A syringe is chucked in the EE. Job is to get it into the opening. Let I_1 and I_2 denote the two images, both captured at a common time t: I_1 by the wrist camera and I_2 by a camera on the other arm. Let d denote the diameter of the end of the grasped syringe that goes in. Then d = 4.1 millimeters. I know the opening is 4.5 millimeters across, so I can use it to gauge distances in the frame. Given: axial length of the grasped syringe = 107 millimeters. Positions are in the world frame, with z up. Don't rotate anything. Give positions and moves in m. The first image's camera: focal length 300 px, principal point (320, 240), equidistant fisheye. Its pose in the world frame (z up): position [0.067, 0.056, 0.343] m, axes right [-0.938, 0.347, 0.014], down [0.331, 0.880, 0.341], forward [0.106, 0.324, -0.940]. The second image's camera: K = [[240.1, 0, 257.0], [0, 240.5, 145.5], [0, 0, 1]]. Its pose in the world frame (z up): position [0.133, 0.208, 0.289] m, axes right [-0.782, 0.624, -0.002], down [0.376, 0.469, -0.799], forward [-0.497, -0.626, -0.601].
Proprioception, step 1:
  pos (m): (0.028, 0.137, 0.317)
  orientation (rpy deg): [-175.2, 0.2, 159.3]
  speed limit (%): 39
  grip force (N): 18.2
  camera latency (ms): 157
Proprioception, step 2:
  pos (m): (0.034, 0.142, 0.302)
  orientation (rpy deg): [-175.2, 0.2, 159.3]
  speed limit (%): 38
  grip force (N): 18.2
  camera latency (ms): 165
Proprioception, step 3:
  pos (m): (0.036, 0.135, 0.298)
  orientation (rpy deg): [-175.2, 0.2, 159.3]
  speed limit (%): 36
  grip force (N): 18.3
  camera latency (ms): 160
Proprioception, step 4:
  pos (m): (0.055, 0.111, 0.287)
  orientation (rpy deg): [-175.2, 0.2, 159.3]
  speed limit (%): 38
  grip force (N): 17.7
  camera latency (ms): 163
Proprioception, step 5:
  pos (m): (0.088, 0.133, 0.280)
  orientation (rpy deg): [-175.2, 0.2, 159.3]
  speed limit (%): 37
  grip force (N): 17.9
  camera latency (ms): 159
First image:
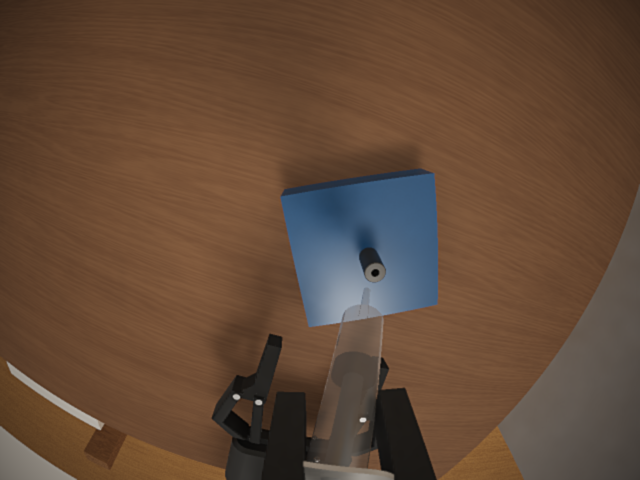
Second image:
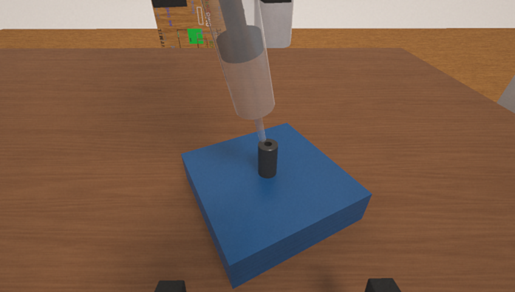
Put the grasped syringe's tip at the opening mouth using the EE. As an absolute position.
(0.081, 0.130, 0.272)
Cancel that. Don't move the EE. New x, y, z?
(0.088, 0.133, 0.280)
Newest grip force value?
17.9 N
